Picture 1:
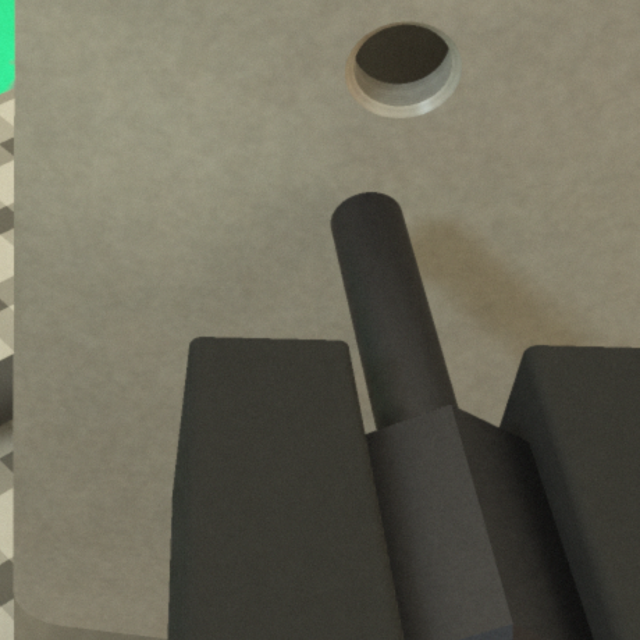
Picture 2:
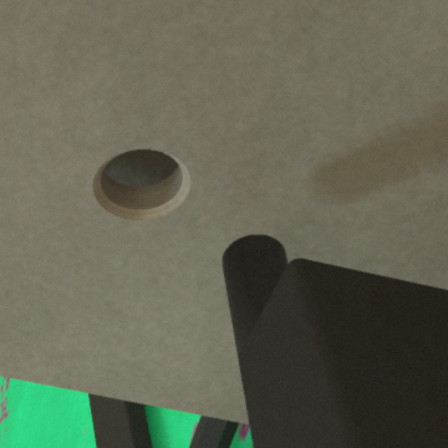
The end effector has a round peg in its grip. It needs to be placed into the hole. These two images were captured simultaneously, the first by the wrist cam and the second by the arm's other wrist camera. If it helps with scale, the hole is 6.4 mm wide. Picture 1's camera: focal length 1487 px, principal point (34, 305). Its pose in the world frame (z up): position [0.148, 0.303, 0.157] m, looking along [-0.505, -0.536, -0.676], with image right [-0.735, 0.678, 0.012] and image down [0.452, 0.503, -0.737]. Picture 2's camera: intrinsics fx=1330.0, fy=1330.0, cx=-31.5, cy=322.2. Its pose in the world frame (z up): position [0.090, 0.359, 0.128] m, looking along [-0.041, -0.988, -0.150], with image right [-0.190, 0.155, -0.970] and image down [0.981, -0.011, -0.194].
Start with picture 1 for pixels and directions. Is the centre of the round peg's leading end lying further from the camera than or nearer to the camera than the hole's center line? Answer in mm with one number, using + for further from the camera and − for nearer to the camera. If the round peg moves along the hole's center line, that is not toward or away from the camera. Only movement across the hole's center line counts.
8.8
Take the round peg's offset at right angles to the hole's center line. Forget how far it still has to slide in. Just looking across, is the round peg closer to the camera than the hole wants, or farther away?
farther away
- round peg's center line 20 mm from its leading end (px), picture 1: (420, 433)
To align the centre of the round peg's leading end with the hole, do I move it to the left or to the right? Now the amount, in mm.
2.9 mm right
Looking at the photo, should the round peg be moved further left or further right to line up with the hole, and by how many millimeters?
Further right, 2.9 mm
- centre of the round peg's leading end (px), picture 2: (253, 259)
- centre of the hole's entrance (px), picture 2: (141, 185)
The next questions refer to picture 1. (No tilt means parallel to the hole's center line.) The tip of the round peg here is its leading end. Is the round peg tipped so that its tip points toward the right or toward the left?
Its tip points toward the left.
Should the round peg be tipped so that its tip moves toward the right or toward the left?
Its tip should move toward the right.
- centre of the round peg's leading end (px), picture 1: (366, 220)
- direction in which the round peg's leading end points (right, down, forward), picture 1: [0.01, -0.66, 0.75]
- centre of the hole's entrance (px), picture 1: (403, 71)
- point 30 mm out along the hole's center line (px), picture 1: (428, 393)
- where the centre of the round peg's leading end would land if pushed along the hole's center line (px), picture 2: (248, 218)
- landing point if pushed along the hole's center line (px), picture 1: (364, 180)
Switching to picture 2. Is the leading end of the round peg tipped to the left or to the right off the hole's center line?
left
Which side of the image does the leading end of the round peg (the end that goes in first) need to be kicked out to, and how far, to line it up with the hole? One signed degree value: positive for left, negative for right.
-2°
